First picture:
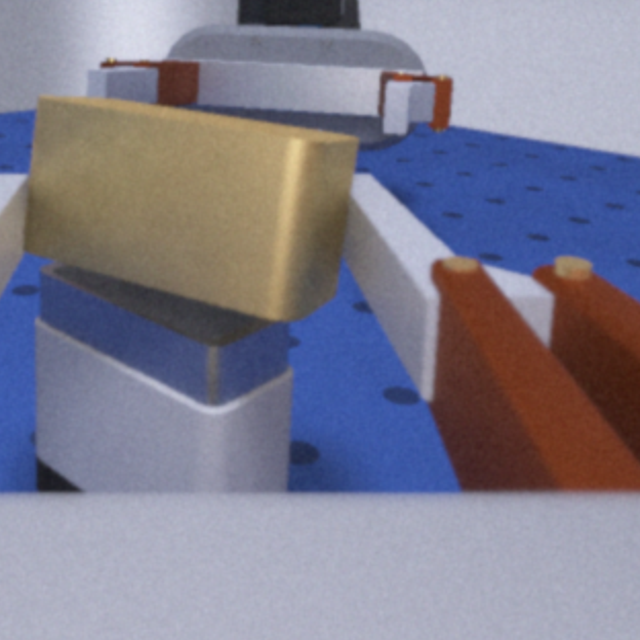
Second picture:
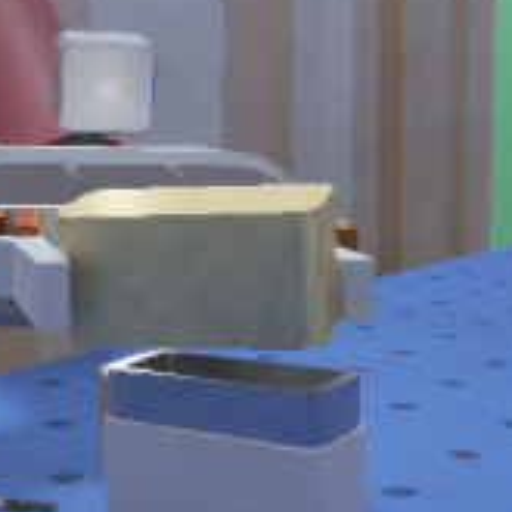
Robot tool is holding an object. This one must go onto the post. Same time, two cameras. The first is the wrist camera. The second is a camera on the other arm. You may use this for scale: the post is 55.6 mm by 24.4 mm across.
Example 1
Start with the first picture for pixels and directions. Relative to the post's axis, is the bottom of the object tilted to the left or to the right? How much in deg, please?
6 degrees left
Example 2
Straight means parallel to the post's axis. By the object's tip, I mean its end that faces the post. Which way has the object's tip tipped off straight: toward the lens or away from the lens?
Toward the lens, by 6°.
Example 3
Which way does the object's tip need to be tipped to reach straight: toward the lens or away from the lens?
Away from the lens, by 6°.
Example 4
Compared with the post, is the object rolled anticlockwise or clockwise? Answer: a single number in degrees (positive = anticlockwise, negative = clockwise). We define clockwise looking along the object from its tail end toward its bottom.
17
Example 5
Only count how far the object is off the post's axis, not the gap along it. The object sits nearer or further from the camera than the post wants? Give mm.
Nearer, 9 mm.
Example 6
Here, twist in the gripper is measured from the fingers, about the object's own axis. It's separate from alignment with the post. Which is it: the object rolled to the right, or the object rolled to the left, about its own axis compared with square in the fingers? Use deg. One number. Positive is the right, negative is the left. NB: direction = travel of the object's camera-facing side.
-27
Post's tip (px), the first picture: (157, 289)
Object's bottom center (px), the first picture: (175, 270)
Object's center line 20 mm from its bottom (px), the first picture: (188, 172)
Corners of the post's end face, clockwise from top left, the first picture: (33, 268), (114, 244), (298, 312), (216, 350)
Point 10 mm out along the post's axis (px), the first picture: (158, 244)
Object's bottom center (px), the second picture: (206, 329)
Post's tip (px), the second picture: (232, 369)
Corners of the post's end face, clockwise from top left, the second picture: (101, 366), (160, 348), (365, 372), (318, 394)
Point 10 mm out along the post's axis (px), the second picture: (232, 326)
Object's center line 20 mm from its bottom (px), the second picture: (200, 246)
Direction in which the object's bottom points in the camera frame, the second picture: [0.07, 0.97, 0.24]
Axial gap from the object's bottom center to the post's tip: 8 mm
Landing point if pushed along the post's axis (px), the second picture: (207, 361)
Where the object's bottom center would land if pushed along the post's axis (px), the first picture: (174, 307)
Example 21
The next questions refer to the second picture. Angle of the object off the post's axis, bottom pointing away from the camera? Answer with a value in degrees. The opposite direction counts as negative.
7
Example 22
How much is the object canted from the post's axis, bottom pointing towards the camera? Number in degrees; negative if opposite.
-7
